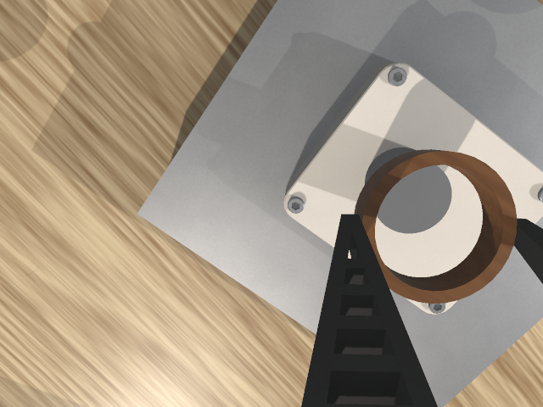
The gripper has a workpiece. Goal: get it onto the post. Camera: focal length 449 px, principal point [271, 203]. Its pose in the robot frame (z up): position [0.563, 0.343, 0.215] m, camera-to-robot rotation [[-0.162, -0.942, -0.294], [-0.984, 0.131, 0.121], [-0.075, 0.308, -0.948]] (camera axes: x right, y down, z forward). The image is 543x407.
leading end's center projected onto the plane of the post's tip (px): [407, 198]
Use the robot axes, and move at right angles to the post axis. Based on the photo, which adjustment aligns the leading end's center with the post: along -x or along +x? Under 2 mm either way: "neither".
neither
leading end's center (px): [424, 220]
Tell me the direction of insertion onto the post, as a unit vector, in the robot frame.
[0.00, 0.00, -1.00]
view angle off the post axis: 21°
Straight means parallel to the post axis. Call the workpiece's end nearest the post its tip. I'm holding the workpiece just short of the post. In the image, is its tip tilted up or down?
Down
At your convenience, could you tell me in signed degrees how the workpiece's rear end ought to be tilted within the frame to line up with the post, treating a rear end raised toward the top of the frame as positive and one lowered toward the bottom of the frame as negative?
-9°
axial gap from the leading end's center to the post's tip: 21.7 mm
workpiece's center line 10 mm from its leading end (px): [437, 228]
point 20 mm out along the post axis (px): [426, 217]
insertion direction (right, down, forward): [0.08, -0.31, 0.95]
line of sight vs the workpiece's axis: 22°
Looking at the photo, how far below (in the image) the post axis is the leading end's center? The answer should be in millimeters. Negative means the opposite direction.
0.3
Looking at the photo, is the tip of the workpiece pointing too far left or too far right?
It's pointing too far left.
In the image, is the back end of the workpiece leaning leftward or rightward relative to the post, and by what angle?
Rightward, 5°
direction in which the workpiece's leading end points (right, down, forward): [-0.01, -0.15, 0.99]
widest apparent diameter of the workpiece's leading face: 144 px
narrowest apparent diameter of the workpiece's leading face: 136 px
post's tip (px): [411, 197]
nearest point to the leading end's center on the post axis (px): [428, 219]
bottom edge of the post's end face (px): [408, 233]
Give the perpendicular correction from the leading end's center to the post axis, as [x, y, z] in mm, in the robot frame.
[0.1, -1.2, 0.0]
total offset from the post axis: 1.2 mm
